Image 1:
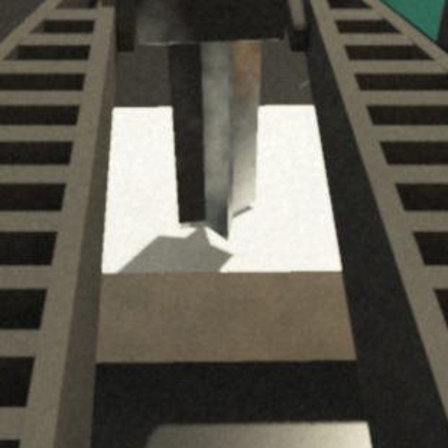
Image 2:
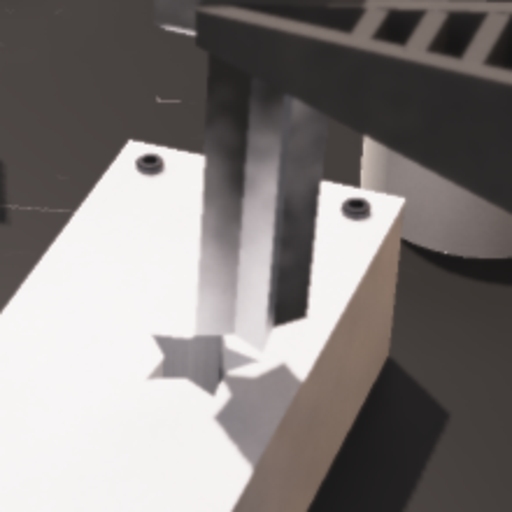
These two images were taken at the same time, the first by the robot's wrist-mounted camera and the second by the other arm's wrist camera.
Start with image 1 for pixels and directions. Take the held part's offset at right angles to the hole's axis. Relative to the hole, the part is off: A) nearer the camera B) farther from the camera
A
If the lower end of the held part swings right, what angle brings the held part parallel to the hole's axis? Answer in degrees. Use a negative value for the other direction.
-1
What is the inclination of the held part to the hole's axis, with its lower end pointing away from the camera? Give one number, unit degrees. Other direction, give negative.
2
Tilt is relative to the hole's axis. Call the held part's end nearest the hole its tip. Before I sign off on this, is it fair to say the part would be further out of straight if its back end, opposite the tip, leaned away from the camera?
No
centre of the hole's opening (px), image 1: (212, 208)
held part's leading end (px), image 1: (212, 202)
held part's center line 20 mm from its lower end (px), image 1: (211, 124)
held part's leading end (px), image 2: (246, 314)
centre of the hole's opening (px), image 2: (198, 358)
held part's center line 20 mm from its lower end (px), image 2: (255, 187)
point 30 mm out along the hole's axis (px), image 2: (202, 168)
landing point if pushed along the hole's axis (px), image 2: (243, 371)
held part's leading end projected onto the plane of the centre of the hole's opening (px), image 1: (212, 236)
